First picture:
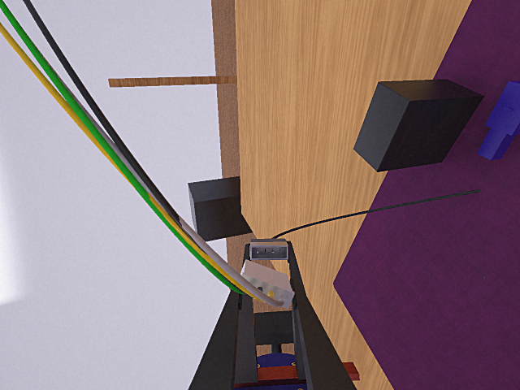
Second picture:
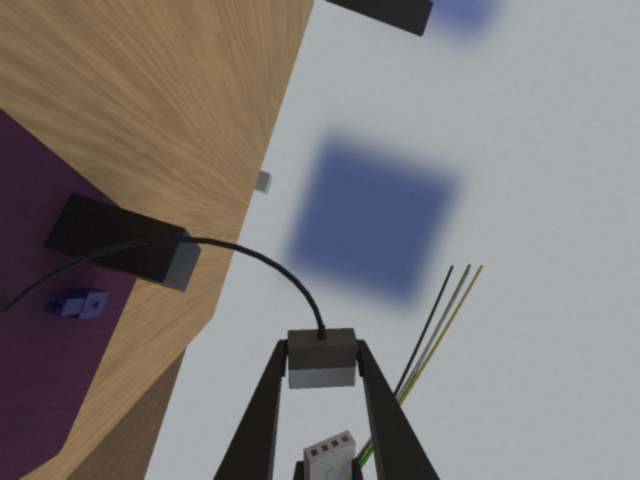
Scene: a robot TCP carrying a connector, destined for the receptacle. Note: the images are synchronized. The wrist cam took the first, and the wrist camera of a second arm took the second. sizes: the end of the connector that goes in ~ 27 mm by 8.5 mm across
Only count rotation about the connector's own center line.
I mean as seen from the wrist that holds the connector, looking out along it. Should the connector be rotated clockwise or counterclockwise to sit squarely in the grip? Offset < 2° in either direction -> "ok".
Counterclockwise

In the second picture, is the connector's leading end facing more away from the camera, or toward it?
Toward

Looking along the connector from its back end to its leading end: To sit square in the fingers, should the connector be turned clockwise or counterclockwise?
Counterclockwise

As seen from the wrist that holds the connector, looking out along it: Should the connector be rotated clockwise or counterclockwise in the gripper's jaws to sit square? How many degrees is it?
21.7° counterclockwise
